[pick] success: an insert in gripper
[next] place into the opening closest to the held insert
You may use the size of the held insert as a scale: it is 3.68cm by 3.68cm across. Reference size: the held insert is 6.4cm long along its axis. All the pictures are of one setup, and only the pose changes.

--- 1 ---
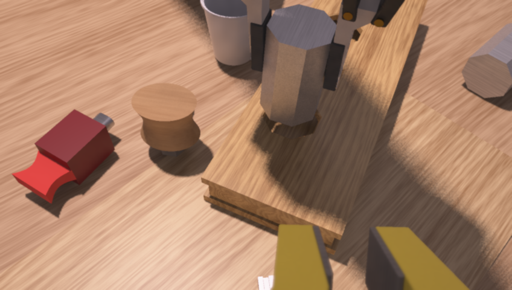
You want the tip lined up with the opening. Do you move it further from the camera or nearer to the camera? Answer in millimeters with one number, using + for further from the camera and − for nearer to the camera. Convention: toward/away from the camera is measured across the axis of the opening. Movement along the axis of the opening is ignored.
-0.8

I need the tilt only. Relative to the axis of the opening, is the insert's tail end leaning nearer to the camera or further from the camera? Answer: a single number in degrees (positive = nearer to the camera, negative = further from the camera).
0

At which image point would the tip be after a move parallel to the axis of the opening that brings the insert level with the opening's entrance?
[287, 114]

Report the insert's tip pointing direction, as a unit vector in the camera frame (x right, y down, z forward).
[-0.05, 0.60, 0.80]

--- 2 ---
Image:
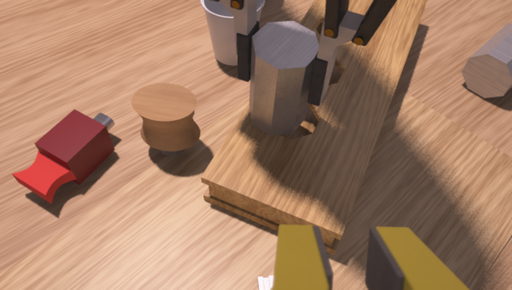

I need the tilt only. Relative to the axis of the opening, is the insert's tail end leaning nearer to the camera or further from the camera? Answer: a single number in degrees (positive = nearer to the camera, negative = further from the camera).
4

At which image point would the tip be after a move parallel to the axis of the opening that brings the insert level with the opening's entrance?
[276, 114]

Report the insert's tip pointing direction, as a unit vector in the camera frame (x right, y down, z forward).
[-0.04, 0.54, 0.84]

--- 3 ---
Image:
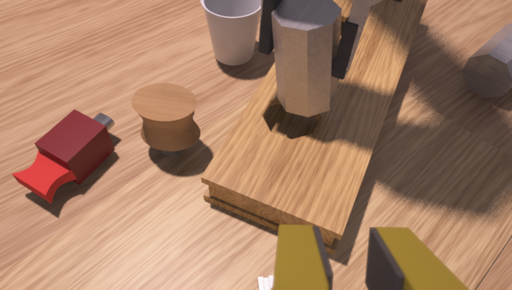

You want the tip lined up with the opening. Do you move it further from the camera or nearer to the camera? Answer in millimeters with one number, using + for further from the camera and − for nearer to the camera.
-7.1

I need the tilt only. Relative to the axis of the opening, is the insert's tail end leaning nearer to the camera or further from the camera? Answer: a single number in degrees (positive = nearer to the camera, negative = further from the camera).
-4

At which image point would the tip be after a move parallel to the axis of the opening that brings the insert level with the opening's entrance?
[304, 110]

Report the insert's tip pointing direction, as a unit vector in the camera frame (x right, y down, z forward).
[0.09, 0.68, 0.73]

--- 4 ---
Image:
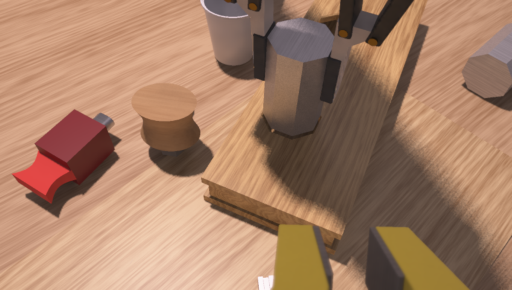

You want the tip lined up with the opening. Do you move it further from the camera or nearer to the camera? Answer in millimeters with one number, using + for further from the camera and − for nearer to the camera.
0.0

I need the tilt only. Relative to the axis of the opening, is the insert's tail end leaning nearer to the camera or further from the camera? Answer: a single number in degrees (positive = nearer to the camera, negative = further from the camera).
0

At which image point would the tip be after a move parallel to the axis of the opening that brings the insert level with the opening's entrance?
[291, 115]

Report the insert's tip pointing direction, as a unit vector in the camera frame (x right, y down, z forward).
[-0.03, 0.61, 0.79]

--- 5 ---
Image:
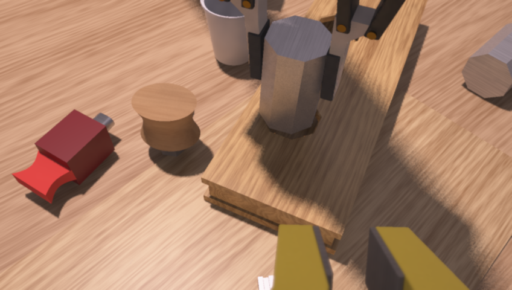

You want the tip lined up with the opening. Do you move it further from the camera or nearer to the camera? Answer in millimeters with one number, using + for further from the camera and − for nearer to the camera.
-0.3

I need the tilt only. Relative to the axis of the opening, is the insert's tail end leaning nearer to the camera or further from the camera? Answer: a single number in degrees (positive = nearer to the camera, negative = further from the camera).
1

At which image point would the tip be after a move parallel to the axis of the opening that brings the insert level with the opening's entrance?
[287, 114]

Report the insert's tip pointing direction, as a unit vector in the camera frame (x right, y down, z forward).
[-0.05, 0.59, 0.81]

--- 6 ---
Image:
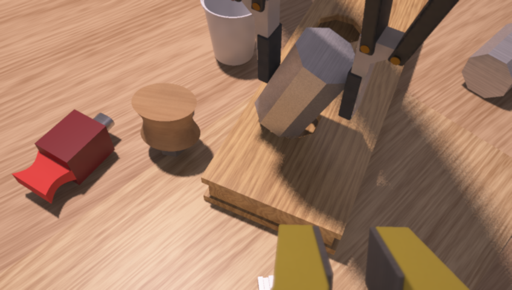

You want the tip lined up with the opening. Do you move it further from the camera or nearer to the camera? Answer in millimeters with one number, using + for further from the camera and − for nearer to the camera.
4.1

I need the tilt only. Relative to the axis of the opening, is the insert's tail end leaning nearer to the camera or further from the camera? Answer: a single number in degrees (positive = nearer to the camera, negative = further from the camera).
8

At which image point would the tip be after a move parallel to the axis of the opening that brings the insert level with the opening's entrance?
[281, 119]

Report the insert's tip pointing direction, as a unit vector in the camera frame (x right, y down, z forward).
[-0.35, 0.42, 0.84]

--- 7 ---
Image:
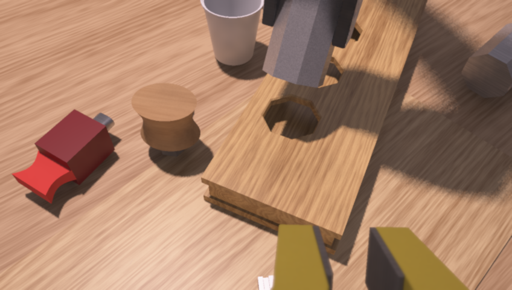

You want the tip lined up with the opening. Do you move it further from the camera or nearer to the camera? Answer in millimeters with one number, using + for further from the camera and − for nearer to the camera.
-1.9

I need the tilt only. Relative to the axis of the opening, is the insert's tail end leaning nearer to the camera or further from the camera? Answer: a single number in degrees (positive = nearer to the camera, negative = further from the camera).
-34

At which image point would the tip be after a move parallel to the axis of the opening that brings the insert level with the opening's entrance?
[288, 113]

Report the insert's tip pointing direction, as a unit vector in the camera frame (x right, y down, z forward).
[-0.25, 0.91, 0.33]

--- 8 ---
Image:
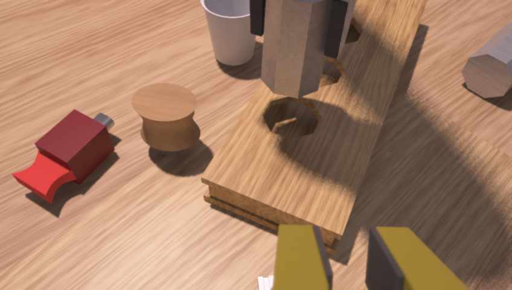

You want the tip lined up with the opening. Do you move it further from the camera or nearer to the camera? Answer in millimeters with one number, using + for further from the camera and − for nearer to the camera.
-5.1

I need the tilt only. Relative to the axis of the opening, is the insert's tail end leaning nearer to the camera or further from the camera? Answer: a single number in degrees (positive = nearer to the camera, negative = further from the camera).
-4

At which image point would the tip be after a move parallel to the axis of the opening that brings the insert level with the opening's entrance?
[287, 109]

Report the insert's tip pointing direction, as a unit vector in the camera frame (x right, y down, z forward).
[-0.04, 0.66, 0.75]
